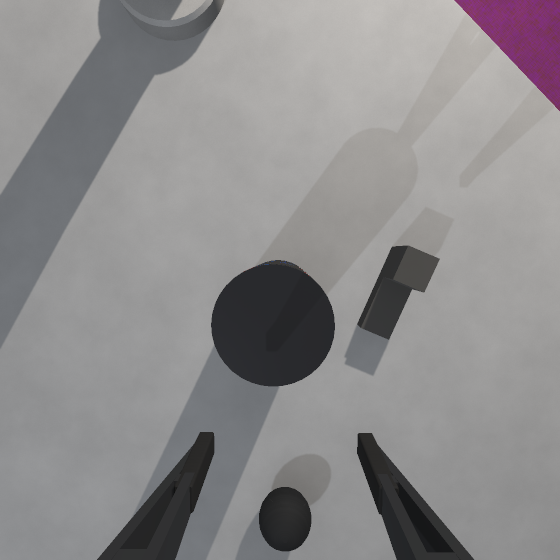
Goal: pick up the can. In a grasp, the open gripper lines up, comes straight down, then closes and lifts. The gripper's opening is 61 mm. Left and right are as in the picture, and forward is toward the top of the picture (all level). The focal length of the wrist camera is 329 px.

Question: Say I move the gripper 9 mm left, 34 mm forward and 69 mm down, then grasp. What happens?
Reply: A finger hits the can on the way in.
